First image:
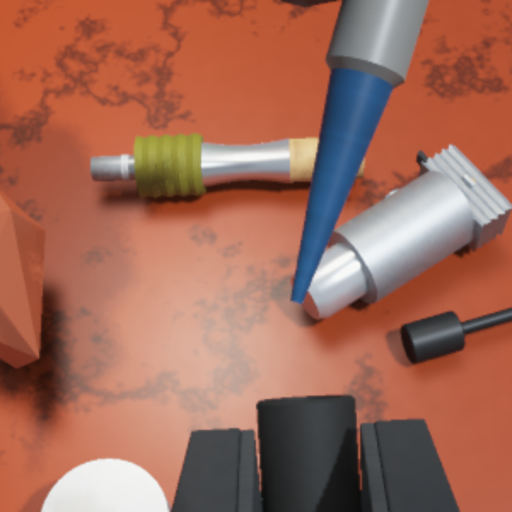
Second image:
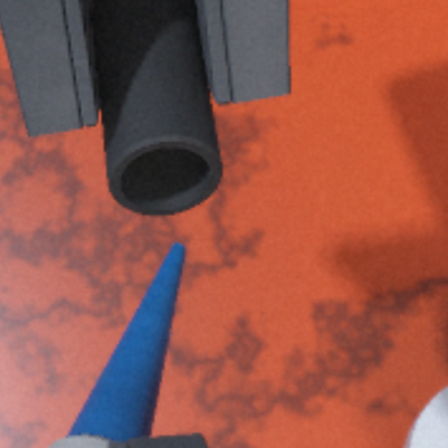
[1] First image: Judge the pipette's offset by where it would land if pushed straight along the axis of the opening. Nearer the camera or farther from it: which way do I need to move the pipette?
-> Farther from it.
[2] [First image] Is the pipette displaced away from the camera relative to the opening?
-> No
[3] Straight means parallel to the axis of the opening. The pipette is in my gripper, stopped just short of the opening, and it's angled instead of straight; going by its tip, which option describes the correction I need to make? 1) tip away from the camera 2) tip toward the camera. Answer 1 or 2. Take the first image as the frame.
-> 2
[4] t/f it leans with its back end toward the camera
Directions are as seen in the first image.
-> true
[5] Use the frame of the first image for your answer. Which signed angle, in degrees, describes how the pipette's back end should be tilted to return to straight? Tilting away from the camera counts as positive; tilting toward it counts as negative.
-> +6°
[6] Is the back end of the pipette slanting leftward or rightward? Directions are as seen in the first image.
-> It slants rightward.
